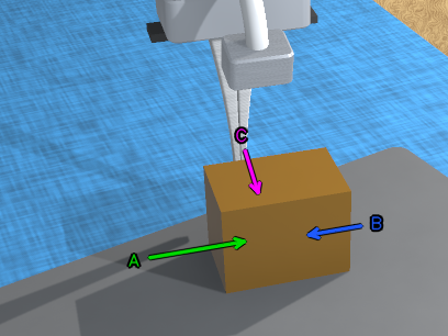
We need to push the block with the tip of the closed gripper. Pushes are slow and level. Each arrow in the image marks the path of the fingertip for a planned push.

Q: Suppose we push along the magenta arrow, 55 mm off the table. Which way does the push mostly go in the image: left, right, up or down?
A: down

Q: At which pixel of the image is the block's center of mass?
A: (277, 218)

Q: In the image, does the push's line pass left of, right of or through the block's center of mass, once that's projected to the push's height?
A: Left of it

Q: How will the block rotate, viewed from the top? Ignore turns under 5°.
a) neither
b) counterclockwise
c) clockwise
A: b
